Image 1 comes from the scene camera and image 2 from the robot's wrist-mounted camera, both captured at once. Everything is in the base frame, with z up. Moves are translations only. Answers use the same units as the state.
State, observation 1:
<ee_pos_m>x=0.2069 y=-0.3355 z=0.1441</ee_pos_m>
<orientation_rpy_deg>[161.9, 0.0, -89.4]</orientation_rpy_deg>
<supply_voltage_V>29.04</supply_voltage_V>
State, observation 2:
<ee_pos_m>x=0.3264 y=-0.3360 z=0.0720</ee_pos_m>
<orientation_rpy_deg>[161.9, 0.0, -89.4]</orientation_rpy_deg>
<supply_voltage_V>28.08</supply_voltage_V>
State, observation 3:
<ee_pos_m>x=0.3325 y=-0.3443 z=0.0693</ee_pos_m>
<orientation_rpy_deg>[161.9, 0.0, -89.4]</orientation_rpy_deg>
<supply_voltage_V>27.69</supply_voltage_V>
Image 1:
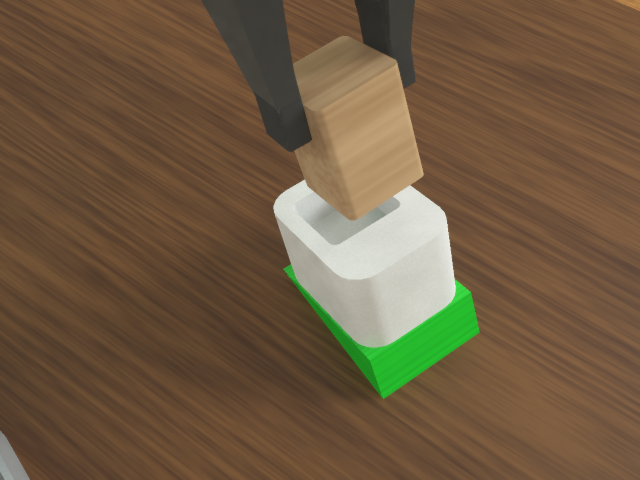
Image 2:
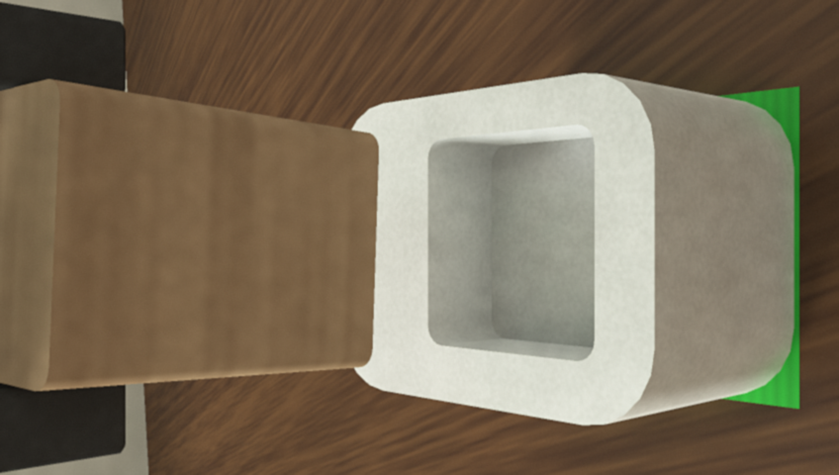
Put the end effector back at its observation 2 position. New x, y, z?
x=0.3264 y=-0.3360 z=0.0720
